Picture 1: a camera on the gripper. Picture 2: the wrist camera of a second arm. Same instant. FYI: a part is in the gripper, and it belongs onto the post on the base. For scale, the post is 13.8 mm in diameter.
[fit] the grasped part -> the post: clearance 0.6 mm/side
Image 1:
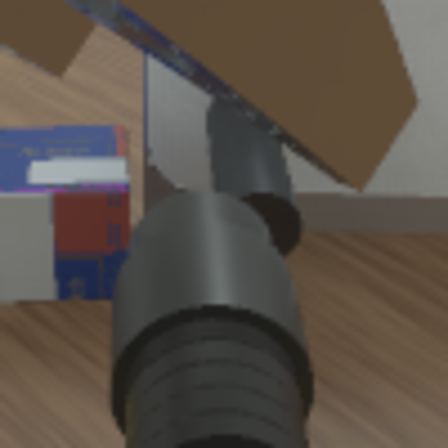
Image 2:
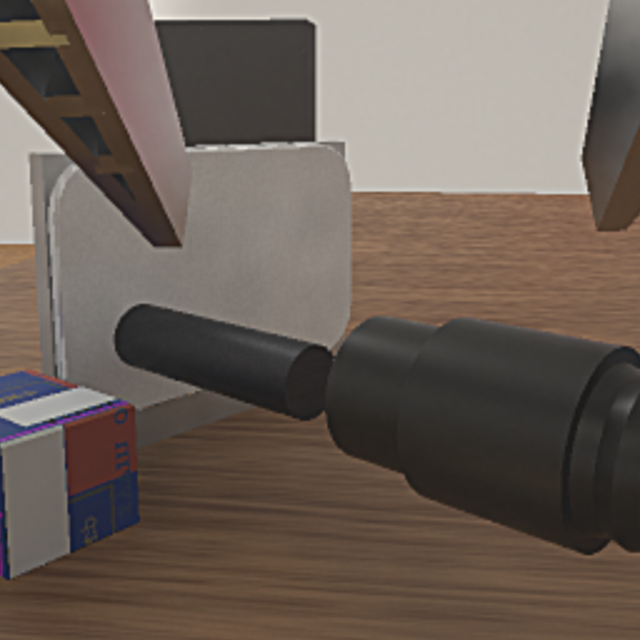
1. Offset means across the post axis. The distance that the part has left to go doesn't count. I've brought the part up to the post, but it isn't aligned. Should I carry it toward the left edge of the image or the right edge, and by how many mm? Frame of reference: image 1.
The right edge, 9.9 mm
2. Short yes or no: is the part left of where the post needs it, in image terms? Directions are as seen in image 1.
Yes
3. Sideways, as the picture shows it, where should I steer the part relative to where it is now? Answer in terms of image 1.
Further right
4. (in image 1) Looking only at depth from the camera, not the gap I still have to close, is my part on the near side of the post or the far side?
It's on the near side.
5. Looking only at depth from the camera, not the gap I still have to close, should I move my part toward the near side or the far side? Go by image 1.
Toward the far side.
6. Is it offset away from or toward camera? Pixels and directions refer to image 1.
Toward
